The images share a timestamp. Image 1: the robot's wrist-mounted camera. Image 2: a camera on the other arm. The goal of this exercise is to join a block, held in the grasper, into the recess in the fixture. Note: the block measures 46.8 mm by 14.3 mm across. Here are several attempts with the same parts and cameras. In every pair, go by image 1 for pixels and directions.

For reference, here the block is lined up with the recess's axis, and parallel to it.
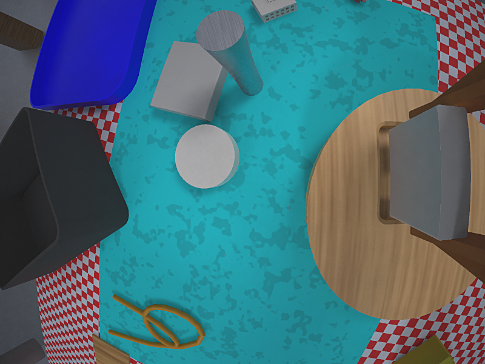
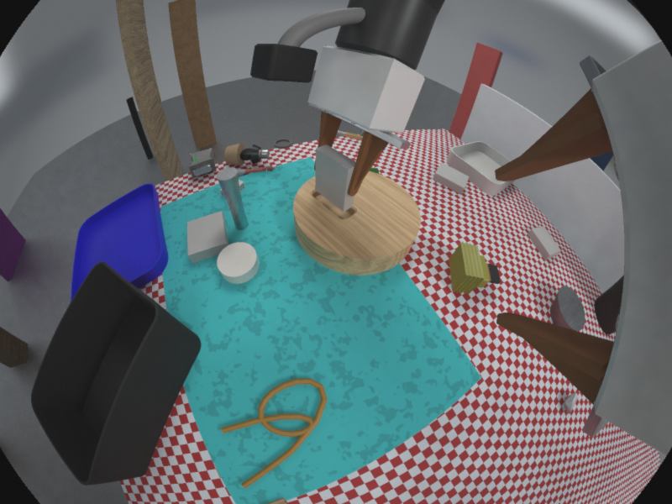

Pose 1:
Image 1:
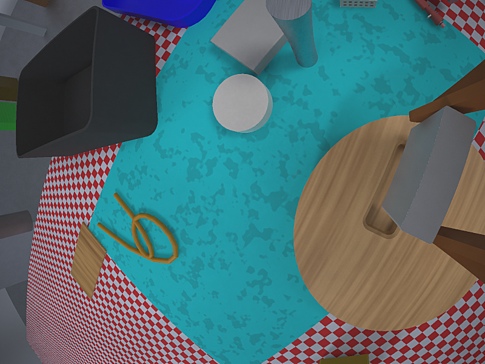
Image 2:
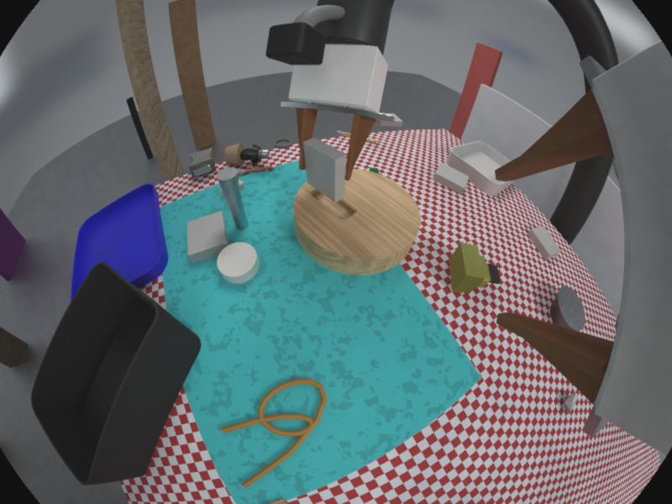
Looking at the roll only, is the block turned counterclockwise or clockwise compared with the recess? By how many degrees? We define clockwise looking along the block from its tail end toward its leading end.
1.3° counterclockwise

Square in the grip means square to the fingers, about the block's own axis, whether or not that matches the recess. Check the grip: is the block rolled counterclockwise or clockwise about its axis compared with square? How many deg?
23.7° clockwise
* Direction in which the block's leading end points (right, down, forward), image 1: [0.41, -0.04, 0.91]

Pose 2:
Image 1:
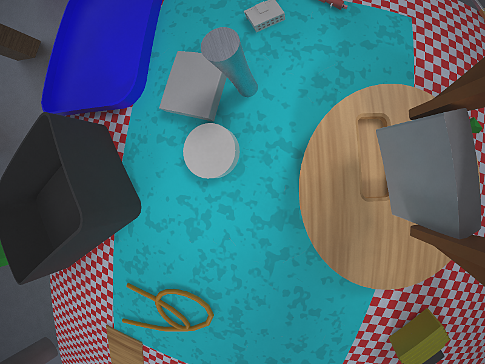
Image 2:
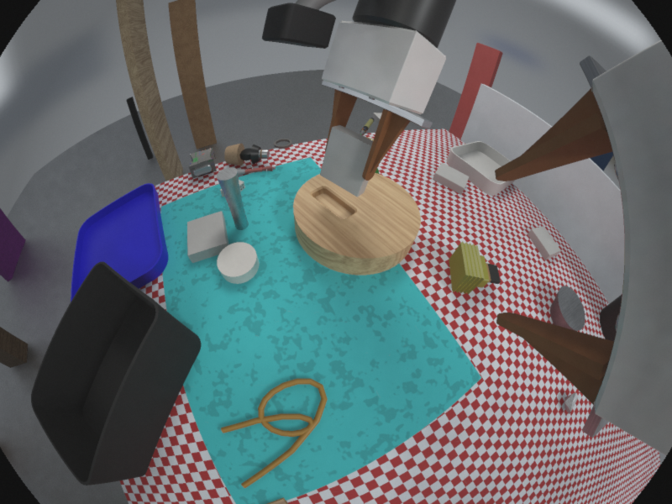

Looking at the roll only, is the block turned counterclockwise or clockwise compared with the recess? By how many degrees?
11.8° counterclockwise

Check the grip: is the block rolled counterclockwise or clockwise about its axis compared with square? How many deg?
14.2° counterclockwise
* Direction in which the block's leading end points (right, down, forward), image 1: [0.04, -0.06, 1.00]

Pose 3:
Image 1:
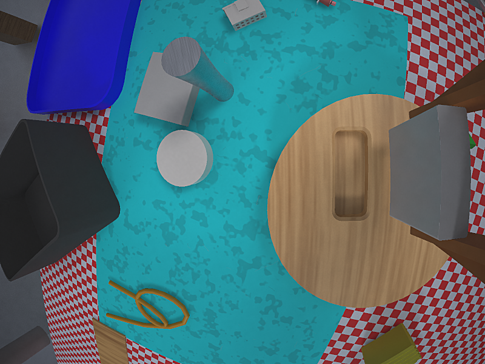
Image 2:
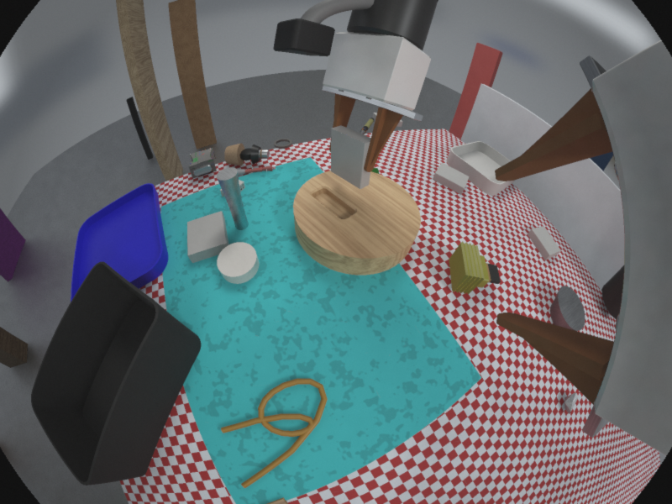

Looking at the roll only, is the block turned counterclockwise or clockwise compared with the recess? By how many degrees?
0.0°

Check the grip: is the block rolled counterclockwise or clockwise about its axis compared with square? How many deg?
0.0°
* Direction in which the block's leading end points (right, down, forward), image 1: [0.23, -0.02, 0.97]
